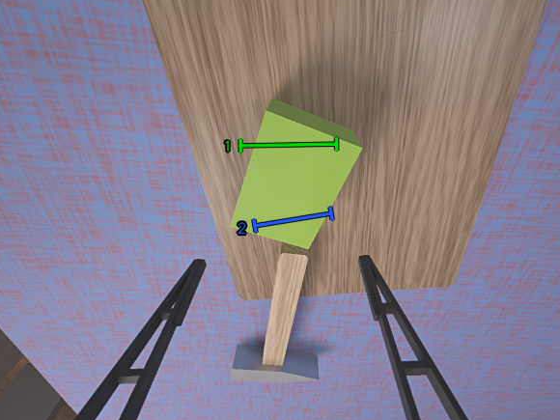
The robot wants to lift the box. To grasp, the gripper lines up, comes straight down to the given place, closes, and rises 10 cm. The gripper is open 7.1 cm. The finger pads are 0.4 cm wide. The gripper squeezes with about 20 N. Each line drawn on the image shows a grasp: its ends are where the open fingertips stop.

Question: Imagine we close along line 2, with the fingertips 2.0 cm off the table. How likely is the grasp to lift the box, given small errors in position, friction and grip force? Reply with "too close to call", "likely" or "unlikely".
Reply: unlikely
